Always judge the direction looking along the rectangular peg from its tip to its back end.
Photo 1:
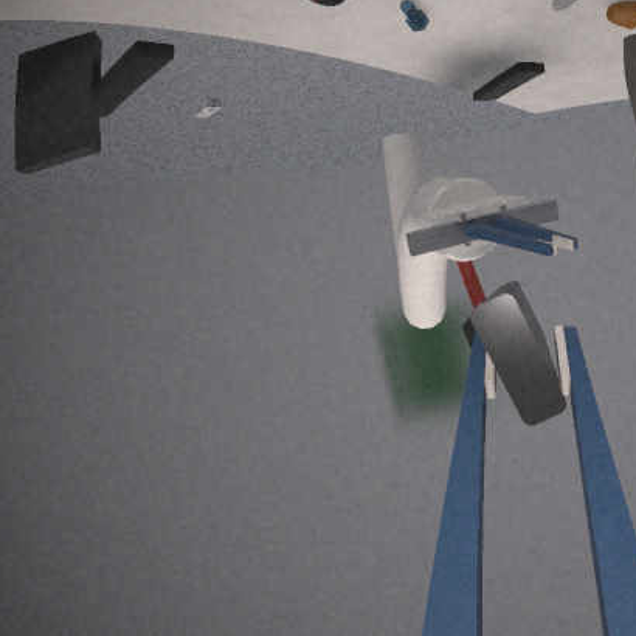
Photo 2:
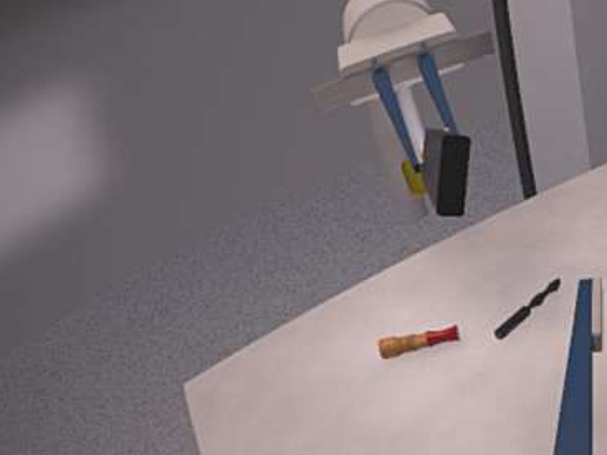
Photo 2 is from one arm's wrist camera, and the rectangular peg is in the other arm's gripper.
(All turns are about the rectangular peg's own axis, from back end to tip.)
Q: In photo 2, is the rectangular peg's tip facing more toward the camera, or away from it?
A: Toward
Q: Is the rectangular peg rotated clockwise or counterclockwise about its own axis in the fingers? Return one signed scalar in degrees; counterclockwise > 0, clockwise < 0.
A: -24
